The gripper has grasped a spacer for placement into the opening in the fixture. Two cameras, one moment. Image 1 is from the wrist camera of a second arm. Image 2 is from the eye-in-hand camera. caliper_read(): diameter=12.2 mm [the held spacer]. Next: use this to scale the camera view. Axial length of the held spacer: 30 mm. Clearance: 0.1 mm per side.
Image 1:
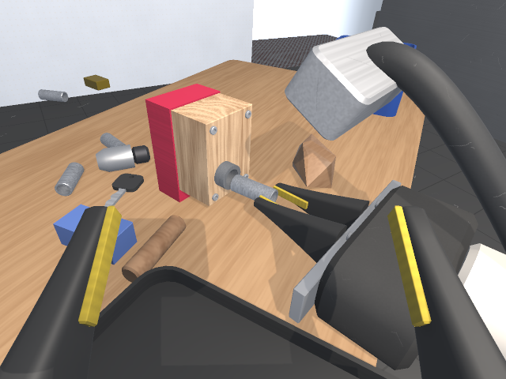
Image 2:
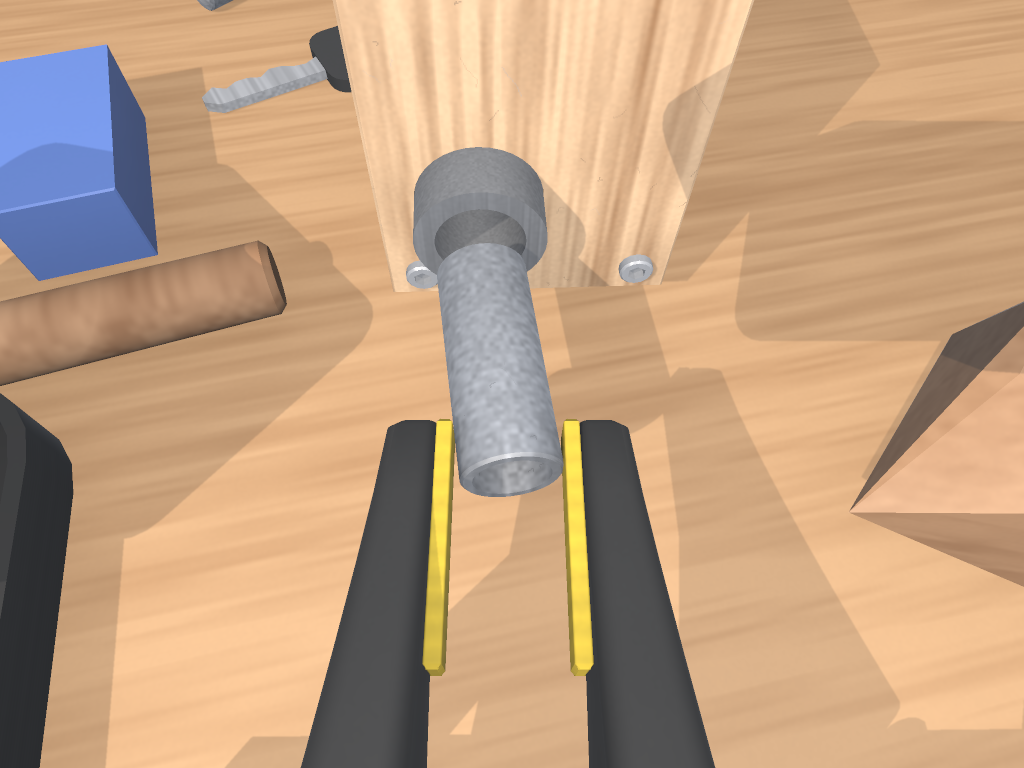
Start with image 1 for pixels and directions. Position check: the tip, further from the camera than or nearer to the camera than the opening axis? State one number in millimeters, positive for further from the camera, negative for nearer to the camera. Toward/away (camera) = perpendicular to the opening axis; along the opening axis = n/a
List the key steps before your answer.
Image 1: tip at (235, 182), opening at (232, 177)
Image 2: tip at (481, 273), opening at (480, 242)
Let g be the gap along the axis, d the offset away from image 1's camera, and s the offset downward in image 1
s ≈ 2.1 mm
In image 1 it looks 3.6 mm out along the axis: 0.84 g + 0.54 d = 3.6
In image 2 it looks 0.0 mm across the axis (right is positive): 0.75 d - 0.67 s = 0.0
Solving: g = 3.1 mm, d = 1.9 mm
Answer: 1.9
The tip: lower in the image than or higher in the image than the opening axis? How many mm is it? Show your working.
Tip at (235, 182), opening at (232, 177)
Gap along the axis ≈ 3.1 mm
Pushed straight in, it lands at (232, 181)
Its miss has a component of 3.1 px toward the bottom of the picture
Scale that way ≈ 1.45 px/mm
Offset = 3.1 / 1.45 = 2.1 mm
Answer: Lower, 2.1 mm
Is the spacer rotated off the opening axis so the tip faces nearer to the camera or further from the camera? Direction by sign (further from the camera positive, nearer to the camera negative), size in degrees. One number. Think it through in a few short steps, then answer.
If it were straight, the spacer would be seen about 58° from end-on
It's seen about 62° from end-on
Its rear end leans 62 - 58 = 4° further from the camera, so its tip points nearer to the camera
Answer: -4
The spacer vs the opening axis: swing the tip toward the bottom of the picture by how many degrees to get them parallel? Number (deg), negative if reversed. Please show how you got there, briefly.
Tip at (235, 182)
30 mm back along its center line: (273, 198)
If it were straight, that would be at (271, 200)
The difference has a component of 2.7 px toward the top of the picture
At about 1.55 px/mm, that's 2.7 / 1.55 = 1.7 mm
Its rear end leans asin(1.7 / 30) = 3° that way, so its tip points toward the bottom of the picture
Answer: -3
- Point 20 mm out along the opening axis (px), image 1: (255, 188)
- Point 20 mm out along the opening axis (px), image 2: (485, 368)
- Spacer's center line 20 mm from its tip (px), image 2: (500, 400)
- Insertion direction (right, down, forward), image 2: [-0.05, -0.87, 0.50]
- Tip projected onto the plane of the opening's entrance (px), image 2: (481, 256)
